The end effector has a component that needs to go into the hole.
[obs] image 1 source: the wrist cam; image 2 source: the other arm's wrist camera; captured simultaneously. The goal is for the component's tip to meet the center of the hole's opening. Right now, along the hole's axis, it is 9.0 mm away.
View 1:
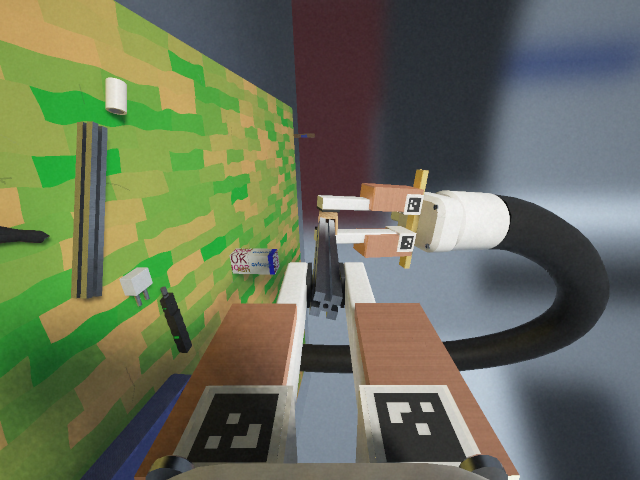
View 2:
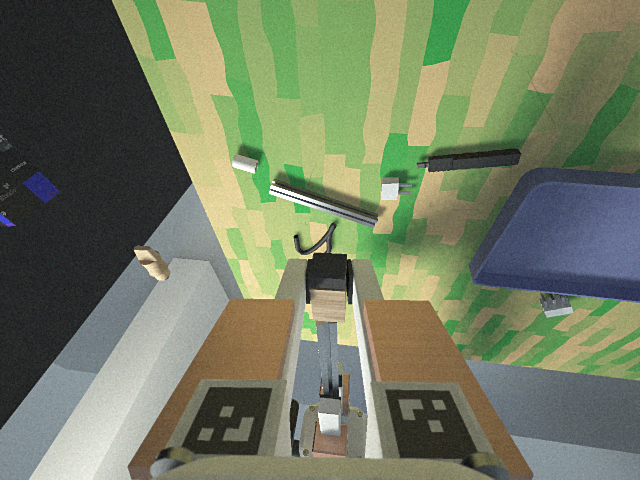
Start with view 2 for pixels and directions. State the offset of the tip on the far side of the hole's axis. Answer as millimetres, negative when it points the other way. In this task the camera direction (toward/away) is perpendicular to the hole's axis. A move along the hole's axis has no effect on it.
3

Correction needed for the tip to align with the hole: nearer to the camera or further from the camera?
Nearer

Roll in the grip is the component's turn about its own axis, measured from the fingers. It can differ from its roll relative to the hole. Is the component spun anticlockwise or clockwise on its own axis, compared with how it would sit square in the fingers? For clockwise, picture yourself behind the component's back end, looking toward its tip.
Clockwise

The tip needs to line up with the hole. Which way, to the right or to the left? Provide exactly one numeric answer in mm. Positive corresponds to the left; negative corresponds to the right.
-3

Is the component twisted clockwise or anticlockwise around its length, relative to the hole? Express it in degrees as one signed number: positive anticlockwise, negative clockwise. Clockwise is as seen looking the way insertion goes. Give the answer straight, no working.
-15

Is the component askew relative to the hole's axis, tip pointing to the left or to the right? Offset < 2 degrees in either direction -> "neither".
neither

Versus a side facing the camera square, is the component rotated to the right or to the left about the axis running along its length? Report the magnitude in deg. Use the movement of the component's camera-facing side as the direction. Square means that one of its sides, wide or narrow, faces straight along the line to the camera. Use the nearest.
Right, 4 degrees
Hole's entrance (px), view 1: (328, 226)
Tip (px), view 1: (325, 225)
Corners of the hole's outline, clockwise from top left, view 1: (321, 219), (335, 219), (335, 232), (321, 232)
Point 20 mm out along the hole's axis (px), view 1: (328, 234)
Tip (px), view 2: (325, 315)
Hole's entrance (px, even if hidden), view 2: (330, 308)
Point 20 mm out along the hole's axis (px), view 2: (331, 332)
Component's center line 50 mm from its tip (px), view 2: (328, 365)
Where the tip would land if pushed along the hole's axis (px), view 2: (324, 304)
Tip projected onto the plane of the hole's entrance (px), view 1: (325, 222)
